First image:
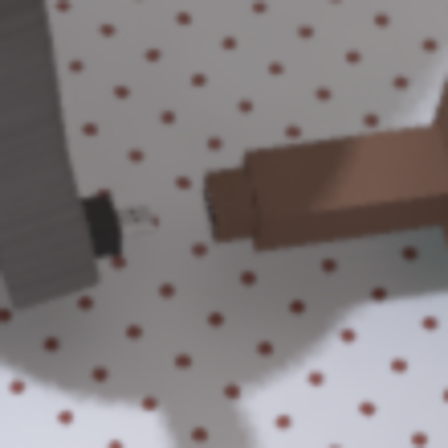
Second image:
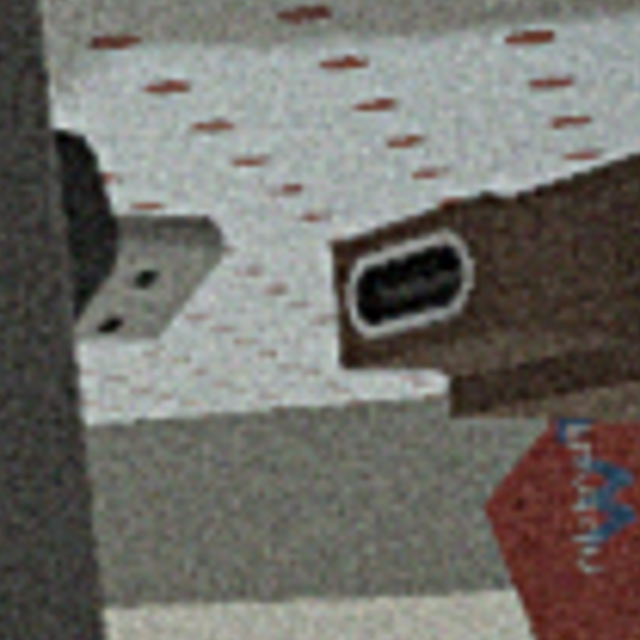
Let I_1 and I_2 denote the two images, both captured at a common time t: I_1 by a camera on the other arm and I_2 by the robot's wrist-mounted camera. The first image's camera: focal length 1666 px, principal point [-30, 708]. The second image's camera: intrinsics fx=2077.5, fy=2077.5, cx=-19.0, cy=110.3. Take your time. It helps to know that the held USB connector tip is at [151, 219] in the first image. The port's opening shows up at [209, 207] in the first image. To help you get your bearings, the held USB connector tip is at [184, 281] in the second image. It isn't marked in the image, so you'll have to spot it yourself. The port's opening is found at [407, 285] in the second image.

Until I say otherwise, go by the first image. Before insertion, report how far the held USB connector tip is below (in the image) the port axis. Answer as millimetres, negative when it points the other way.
0.5
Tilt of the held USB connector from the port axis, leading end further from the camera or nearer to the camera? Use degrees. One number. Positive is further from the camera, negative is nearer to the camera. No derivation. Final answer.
0
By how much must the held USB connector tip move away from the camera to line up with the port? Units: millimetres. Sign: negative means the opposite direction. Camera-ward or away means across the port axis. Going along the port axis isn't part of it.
0.6
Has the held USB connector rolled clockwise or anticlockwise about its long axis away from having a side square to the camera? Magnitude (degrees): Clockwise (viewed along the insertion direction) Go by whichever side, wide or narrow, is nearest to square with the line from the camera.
Unclear from this view: probably between 67° clockwise and 24° clockwise. I'd look again from closer, or from another side.
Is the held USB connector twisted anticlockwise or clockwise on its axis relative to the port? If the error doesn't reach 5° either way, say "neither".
Anticlockwise
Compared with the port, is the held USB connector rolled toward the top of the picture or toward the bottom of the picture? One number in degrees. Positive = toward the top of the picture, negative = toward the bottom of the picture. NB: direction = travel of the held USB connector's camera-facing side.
24
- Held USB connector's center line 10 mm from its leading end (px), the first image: [101, 226]
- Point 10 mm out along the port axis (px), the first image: [160, 215]
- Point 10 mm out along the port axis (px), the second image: [229, 277]
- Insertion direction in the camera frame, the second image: [0.91, 0.07, 0.41]
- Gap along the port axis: 11.9 mm
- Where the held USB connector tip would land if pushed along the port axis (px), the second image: [398, 290]
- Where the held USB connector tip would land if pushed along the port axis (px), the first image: [210, 210]
